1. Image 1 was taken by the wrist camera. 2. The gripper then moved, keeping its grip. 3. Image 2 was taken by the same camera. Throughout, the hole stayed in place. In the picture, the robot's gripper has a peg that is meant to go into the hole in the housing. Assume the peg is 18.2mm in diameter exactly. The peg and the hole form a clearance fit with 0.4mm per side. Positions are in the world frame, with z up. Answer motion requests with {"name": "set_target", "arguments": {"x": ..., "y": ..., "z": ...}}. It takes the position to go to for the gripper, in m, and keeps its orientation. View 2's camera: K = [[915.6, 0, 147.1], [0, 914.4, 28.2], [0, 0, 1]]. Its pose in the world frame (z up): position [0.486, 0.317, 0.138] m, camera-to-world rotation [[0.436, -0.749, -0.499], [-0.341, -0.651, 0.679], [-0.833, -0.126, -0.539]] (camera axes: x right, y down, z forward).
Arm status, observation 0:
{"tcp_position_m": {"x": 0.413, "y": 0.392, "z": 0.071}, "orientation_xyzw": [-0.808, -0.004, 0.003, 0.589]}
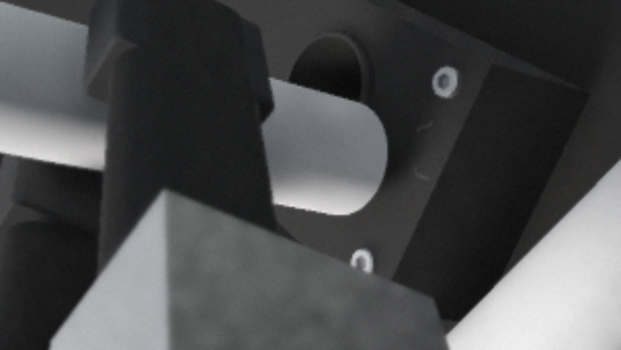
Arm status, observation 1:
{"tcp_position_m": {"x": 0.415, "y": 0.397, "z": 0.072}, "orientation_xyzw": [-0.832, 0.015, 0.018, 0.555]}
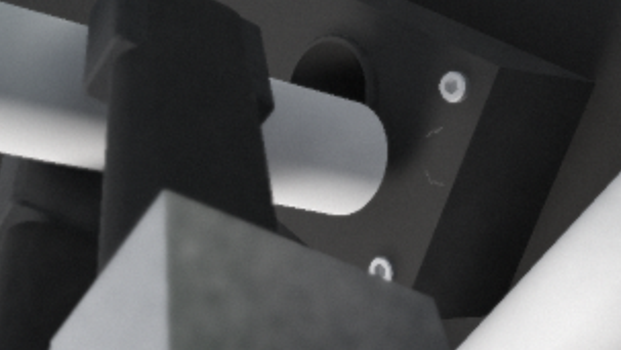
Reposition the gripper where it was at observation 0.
{"name": "set_target", "arguments": {"x": 0.413, "y": 0.392, "z": 0.071}}
